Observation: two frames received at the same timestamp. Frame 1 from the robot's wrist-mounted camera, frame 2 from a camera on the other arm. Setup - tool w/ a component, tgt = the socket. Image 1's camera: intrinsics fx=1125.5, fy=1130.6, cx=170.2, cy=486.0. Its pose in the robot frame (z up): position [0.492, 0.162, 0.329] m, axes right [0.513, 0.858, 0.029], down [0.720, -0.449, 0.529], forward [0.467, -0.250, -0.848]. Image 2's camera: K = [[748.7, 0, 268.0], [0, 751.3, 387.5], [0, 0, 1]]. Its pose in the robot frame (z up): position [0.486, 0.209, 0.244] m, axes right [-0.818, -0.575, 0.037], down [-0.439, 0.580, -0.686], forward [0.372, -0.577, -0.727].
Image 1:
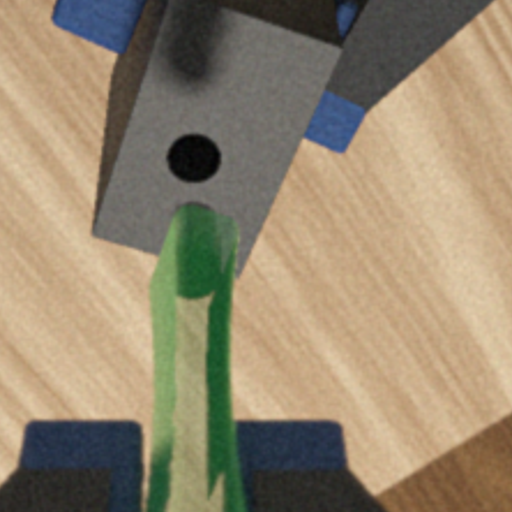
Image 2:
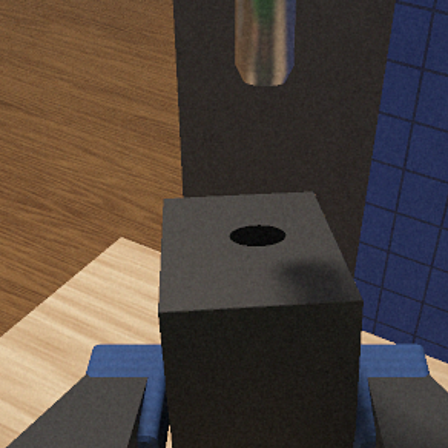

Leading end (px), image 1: [193, 220]
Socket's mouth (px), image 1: [194, 158]
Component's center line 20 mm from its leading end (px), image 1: [192, 320]
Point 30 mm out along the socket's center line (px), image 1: [192, 306]
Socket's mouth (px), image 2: [257, 235]
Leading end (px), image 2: [264, 80]
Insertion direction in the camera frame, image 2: [0.01, 0.84, 0.55]
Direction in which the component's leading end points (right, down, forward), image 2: [-0.02, 0.80, 0.60]
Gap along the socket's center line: 17.9 mm
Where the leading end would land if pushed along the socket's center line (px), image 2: [267, 243]
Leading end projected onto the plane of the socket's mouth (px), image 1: [194, 138]
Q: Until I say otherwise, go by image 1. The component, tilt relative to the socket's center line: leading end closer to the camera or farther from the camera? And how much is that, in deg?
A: 4° farther
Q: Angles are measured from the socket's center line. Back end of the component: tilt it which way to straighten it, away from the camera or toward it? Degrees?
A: Away from the camera, 4°
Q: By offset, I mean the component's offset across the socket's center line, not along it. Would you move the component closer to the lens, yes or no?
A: No
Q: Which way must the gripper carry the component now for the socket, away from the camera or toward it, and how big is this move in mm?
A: Away from the camera, 2.7 mm.
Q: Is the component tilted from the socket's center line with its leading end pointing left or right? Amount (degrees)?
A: 0°
